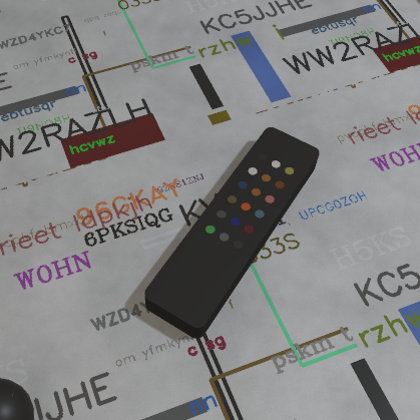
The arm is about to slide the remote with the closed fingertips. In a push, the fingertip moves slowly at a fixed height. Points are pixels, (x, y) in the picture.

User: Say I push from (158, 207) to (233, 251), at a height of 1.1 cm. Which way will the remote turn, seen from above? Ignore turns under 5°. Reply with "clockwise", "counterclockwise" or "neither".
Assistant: counterclockwise
